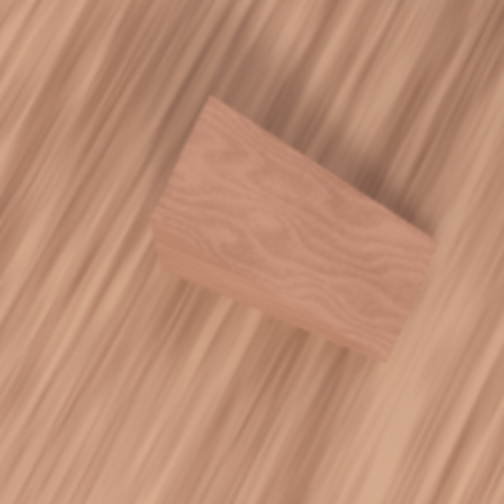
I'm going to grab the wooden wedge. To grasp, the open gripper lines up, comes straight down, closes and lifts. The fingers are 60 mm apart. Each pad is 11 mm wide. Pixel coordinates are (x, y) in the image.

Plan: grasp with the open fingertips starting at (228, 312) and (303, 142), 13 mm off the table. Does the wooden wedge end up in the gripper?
Yes
